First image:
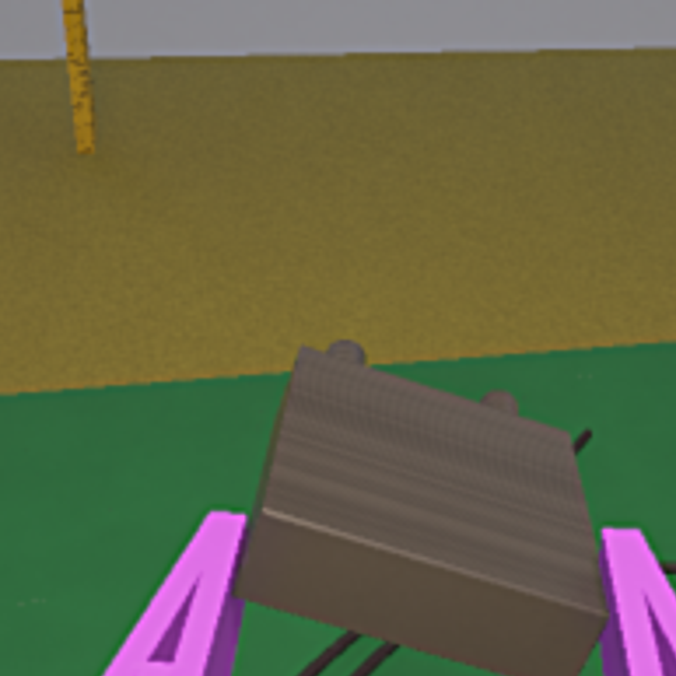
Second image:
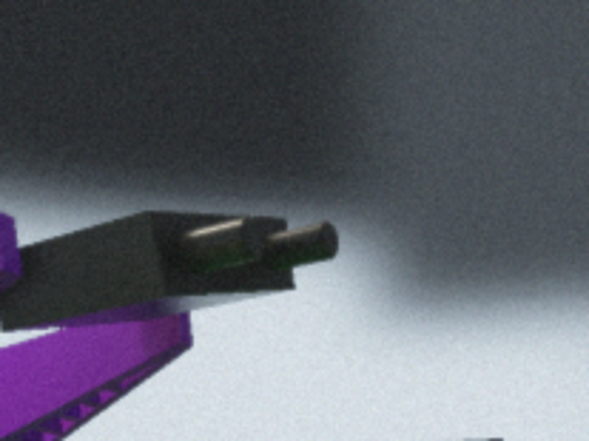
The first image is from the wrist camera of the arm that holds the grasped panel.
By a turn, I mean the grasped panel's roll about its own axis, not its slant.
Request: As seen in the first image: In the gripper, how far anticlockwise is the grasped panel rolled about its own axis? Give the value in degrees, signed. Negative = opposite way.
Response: -18
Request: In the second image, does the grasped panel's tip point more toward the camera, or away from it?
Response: toward
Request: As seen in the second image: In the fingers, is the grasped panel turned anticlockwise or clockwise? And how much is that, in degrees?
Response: anticlockwise, 18°
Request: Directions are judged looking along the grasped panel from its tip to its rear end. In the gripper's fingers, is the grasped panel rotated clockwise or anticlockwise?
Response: anticlockwise
